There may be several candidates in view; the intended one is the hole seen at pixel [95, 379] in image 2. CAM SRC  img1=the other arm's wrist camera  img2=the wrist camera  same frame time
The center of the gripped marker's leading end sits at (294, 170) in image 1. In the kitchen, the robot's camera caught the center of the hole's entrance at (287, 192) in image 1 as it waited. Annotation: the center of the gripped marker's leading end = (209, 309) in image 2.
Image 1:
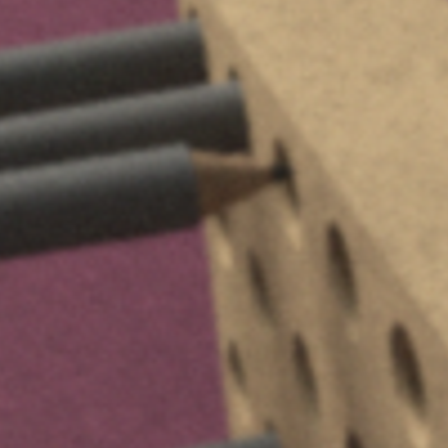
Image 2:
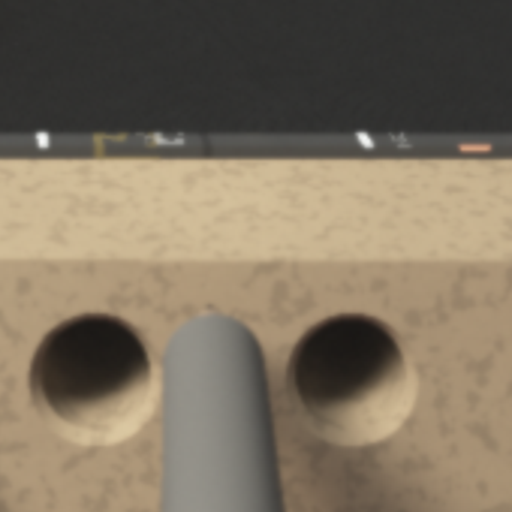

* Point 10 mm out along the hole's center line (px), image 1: (218, 205)
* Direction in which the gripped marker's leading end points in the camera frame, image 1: [0.96, -0.17, 0.20]
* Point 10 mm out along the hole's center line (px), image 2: (91, 423)
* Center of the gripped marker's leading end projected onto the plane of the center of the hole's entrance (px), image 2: (209, 303)
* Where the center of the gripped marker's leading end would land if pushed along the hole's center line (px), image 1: (304, 168)
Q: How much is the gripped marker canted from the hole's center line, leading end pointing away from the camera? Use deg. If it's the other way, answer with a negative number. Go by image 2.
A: 1
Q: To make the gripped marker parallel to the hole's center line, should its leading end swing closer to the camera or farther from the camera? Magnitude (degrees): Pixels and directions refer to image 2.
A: 1° closer
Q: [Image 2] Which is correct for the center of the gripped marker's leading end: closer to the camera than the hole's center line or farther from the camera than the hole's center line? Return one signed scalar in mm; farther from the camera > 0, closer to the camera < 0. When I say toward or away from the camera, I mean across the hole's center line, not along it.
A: -9
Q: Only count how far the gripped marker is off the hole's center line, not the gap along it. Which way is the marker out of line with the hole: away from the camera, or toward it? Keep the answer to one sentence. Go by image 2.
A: It is out of line toward the camera.
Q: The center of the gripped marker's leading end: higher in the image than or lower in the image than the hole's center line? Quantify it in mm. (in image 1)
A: 3 mm higher
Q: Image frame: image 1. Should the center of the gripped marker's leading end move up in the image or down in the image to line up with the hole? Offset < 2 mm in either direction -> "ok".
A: Down
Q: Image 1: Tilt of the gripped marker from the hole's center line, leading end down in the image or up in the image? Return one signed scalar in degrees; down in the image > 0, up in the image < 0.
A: 1
